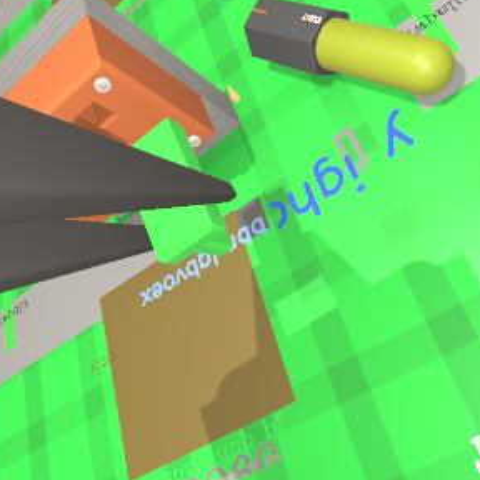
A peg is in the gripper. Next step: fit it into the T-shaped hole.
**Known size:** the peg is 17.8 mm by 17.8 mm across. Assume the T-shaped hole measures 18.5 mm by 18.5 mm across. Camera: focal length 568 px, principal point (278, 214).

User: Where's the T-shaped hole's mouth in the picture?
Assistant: (97, 138)
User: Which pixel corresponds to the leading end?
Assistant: (163, 143)
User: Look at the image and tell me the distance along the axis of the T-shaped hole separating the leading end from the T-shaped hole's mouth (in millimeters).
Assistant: 14.0 mm
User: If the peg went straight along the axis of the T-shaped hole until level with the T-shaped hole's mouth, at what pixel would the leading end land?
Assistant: (152, 109)
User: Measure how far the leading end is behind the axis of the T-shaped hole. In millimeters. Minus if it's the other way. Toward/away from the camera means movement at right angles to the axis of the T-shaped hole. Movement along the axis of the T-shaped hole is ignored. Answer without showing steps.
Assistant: -6.5
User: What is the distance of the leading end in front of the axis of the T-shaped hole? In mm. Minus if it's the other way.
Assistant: 6.5
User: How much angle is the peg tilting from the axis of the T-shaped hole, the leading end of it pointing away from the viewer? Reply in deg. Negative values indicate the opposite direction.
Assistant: -8
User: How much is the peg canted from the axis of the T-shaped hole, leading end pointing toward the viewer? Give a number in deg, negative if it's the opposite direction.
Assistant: 8
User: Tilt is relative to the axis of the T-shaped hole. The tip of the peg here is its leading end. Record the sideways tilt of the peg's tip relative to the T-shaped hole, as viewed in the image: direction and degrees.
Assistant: Left, 4°
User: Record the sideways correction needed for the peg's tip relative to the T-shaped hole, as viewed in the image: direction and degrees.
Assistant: Right, 4°
